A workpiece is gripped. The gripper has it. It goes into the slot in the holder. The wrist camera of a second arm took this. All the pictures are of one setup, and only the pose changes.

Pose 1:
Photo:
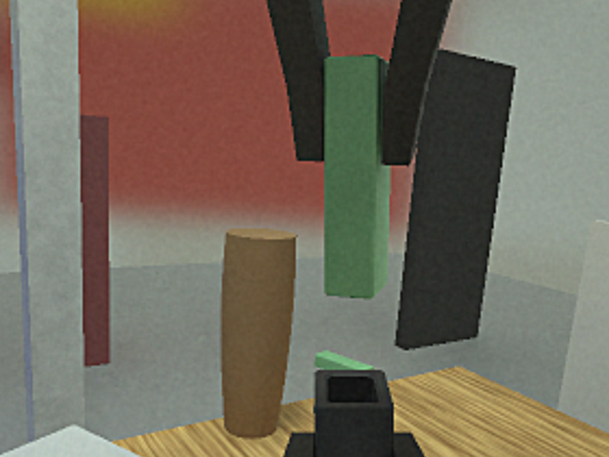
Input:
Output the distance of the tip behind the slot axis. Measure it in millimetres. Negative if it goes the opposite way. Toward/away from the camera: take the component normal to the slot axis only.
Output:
-6
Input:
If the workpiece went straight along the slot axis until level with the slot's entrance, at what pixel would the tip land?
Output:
(355, 397)

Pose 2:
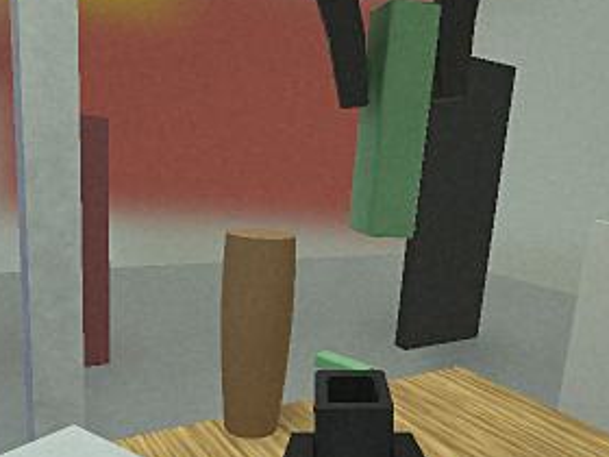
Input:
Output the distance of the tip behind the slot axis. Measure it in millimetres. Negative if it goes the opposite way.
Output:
+2
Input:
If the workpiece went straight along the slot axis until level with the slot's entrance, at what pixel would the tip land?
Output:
(375, 385)

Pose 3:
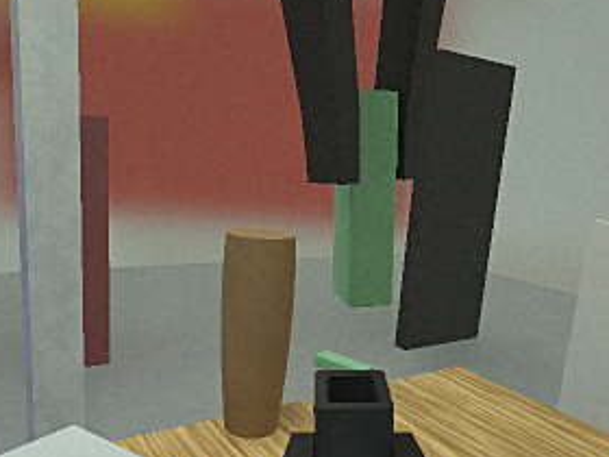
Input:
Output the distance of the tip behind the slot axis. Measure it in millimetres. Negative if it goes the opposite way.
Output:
+6
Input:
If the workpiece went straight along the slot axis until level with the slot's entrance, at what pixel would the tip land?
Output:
(360, 377)

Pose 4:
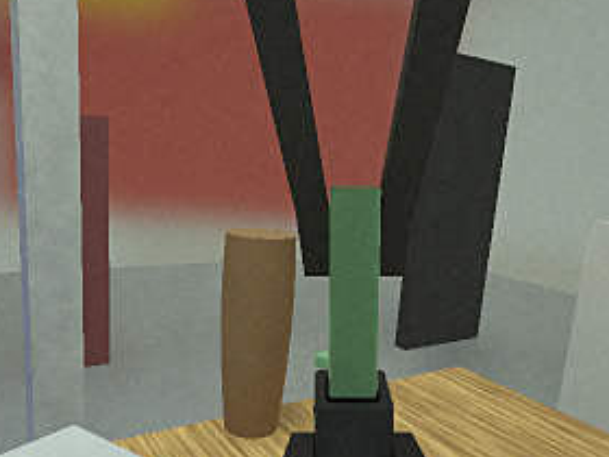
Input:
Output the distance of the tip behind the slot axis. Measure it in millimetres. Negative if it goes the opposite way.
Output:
0
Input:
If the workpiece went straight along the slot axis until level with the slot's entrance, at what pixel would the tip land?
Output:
(351, 387)

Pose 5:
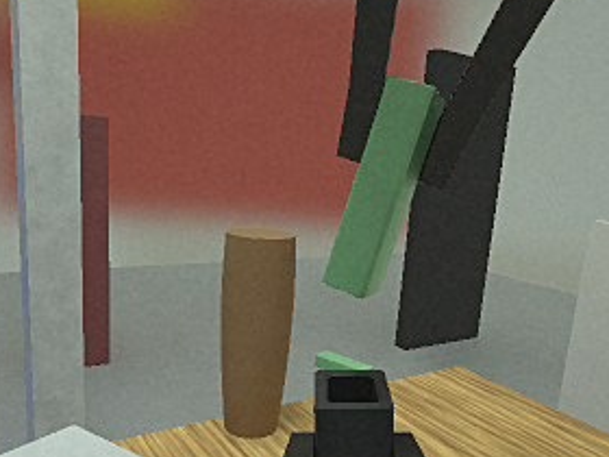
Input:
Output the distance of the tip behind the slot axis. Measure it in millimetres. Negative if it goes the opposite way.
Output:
+4
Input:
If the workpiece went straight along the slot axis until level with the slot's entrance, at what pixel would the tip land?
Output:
(350, 381)

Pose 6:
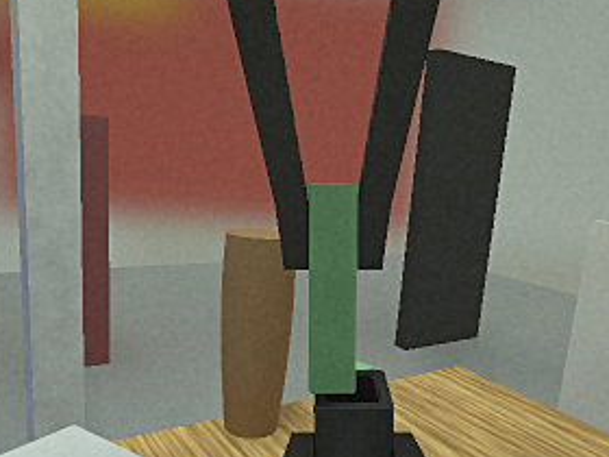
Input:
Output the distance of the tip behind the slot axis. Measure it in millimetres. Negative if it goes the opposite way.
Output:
-1
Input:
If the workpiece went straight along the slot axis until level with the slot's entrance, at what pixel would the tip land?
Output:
(331, 387)
